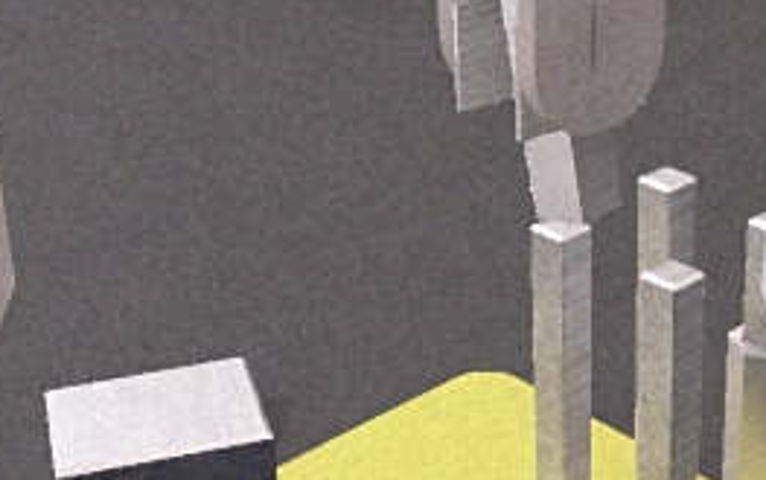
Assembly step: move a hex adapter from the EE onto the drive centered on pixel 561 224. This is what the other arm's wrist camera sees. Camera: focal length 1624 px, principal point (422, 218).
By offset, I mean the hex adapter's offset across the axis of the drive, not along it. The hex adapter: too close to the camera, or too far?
Too close
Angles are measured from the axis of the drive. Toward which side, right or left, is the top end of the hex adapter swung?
left
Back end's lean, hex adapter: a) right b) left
b
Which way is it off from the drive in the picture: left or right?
Right
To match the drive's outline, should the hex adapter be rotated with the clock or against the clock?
against
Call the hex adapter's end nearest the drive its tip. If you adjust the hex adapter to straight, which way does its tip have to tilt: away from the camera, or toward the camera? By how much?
Toward the camera, 8 degrees
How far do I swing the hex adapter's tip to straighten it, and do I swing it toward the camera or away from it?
8°, toward the camera
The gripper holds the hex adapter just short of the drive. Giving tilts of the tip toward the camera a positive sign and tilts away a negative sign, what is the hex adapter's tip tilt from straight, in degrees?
-8°
